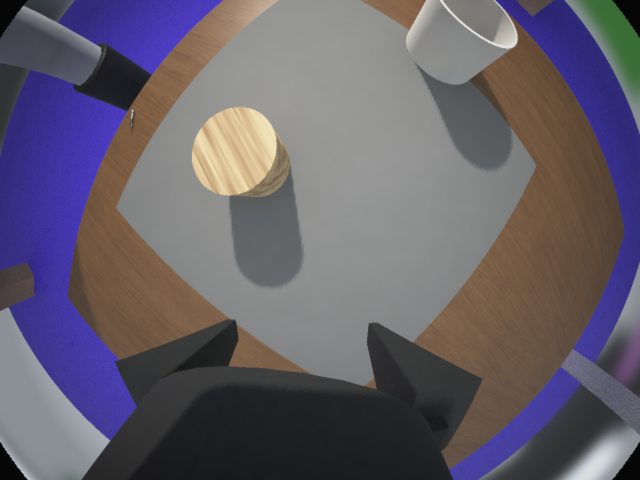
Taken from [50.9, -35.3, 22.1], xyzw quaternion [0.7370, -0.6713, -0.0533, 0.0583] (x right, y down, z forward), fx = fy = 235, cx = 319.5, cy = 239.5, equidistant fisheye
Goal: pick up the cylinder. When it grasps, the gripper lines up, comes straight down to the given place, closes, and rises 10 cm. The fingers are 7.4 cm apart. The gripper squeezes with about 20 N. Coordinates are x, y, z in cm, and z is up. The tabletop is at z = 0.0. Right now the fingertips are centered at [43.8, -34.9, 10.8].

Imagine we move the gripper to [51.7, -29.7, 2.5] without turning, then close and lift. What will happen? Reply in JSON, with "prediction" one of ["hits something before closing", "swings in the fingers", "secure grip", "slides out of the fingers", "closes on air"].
{"prediction": "secure grip"}

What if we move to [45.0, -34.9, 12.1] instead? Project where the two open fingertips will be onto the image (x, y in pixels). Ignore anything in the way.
[228, 321] and [376, 325]

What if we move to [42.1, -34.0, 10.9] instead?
[225, 350] and [348, 356]
